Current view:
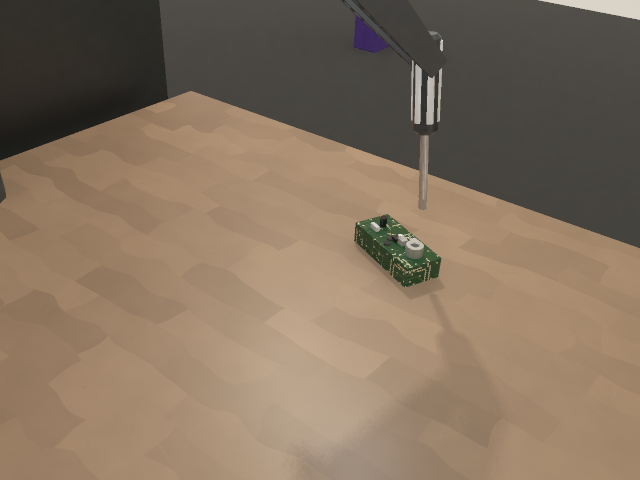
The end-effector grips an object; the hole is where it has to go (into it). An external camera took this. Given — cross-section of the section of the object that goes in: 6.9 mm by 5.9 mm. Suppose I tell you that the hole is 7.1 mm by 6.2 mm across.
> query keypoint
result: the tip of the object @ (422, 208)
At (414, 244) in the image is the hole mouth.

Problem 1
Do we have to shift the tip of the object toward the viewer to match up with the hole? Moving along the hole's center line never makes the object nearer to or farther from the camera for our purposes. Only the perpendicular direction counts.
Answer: Yes
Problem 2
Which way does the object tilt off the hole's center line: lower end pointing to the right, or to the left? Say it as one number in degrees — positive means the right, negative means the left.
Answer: 6
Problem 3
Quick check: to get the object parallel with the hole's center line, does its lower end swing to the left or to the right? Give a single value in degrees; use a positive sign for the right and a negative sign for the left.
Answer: -6
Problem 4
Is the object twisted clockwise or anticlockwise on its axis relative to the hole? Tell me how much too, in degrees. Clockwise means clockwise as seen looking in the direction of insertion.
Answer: Can't tell exactly from this view: somewhere between 6 deg clockwise and 47 deg anticlockwise. I'd look again from closer, or from another side.
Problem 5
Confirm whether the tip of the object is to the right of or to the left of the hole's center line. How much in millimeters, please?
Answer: 2.0 mm right
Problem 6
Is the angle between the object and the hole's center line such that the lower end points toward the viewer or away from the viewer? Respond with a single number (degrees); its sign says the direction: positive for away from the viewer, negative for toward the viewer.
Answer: -4
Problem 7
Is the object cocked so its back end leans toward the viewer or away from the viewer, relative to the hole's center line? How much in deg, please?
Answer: 4 deg away
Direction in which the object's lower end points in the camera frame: [0.04, 0.88, 0.48]
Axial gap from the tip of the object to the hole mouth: 27.8 mm
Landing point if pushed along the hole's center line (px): (418, 236)
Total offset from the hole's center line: 13.4 mm
